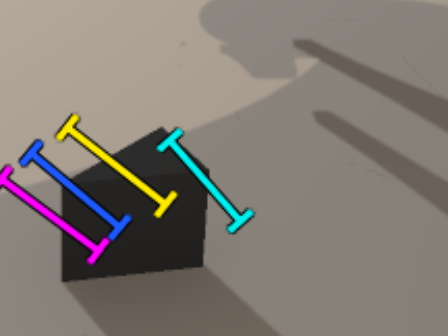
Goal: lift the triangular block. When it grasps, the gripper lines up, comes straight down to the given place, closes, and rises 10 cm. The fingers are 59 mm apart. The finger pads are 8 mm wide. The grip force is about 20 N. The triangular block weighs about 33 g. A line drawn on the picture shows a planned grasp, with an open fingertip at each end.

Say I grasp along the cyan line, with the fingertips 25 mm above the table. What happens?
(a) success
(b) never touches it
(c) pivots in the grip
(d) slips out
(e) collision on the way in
b
